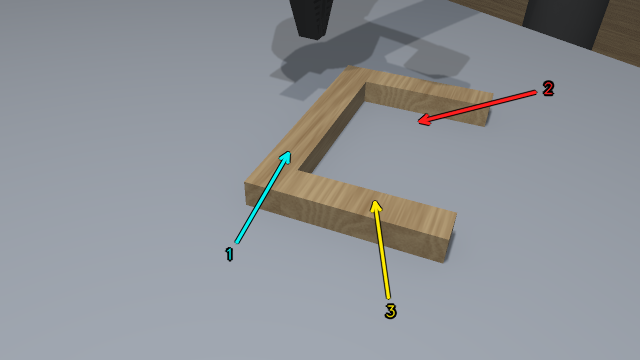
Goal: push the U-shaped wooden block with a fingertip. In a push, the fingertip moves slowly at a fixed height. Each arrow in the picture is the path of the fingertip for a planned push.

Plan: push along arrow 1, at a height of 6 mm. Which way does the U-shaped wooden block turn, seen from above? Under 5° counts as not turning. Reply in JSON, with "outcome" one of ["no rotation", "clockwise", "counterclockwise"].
{"outcome": "clockwise"}

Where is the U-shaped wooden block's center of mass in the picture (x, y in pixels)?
(361, 136)
